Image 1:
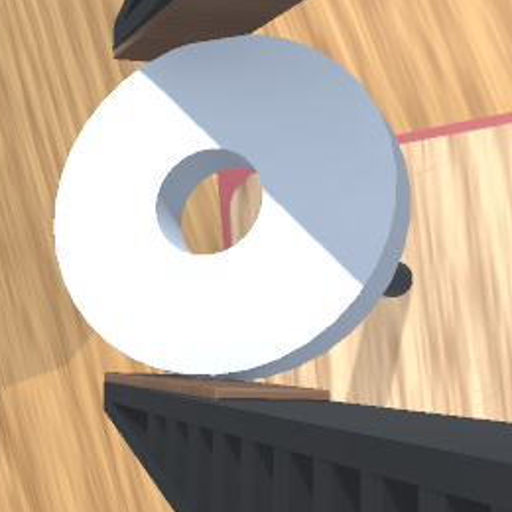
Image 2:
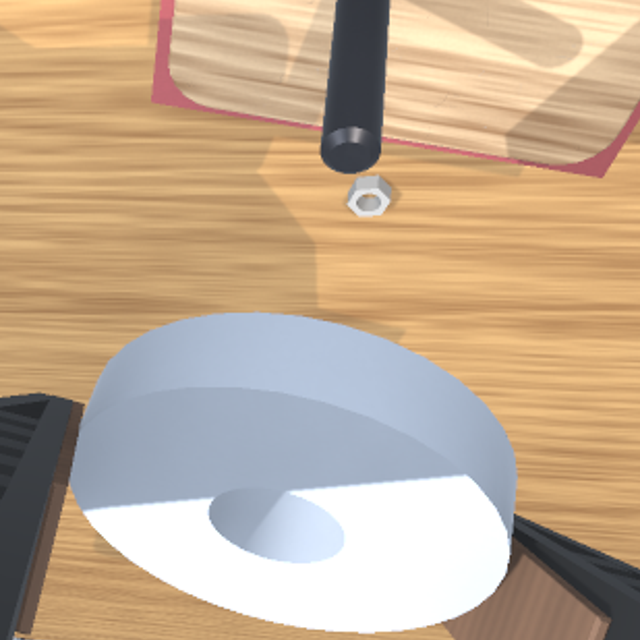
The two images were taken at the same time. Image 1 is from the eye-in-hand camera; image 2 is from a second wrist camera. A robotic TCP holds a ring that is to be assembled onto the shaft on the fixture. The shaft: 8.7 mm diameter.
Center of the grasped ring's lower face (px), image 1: (231, 218)
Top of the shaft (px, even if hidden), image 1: (337, 262)
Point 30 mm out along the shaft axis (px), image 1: (290, 248)
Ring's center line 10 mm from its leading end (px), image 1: (207, 201)
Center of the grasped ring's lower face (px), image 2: (293, 455)
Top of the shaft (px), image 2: (349, 157)
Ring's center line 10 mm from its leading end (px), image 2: (275, 526)
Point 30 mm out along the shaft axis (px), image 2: (335, 318)
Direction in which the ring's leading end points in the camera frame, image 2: [0.29, -0.79, 0.54]
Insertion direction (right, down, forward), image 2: [0.18, -0.83, 0.53]
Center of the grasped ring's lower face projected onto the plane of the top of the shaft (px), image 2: (323, 167)
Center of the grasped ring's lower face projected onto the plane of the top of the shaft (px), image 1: (321, 247)

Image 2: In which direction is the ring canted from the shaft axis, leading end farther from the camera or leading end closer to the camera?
Farther

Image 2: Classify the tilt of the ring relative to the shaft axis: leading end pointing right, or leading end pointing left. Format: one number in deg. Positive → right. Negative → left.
6

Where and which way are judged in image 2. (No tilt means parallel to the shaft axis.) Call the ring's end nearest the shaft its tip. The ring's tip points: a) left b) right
b

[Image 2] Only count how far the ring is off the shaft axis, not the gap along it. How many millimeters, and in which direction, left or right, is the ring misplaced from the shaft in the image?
3.6 mm, left

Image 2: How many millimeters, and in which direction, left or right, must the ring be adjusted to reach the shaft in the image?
3.6 mm, right

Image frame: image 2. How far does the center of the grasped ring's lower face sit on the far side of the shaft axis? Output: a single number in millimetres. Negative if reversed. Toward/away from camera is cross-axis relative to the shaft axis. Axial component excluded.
2.0

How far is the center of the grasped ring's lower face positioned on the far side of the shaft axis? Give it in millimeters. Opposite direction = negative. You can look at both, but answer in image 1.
3.8
